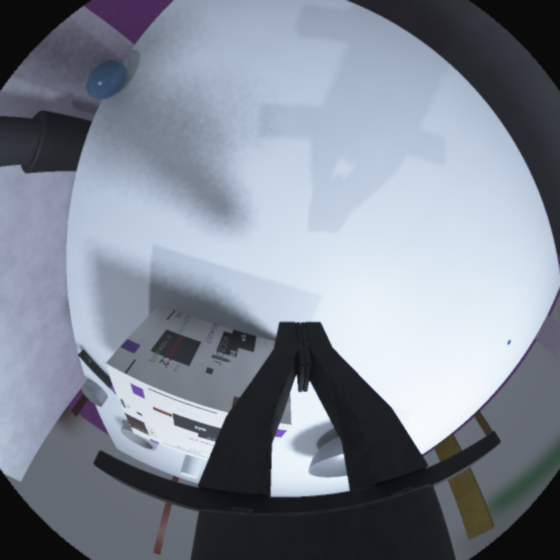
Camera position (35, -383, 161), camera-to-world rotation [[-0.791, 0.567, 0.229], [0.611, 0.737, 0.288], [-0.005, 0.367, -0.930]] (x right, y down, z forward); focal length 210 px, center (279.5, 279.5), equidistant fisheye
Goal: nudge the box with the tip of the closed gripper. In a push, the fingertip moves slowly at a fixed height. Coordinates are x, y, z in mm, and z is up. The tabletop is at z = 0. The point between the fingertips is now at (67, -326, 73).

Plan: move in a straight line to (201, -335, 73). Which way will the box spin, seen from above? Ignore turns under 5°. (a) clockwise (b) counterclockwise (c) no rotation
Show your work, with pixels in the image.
The push goes from (299, 335) to (157, 398).
In the image, it goes mostly left.
The center of mass is at (202, 397). Projected to the push's height, it's at (194, 421).
The push's line passes above the center of mass.
Pushing left, above the center of mass, turns it counterclockwise.
Answer: b

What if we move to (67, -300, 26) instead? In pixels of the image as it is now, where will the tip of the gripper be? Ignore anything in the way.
(314, 320)

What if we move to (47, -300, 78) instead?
(356, 349)
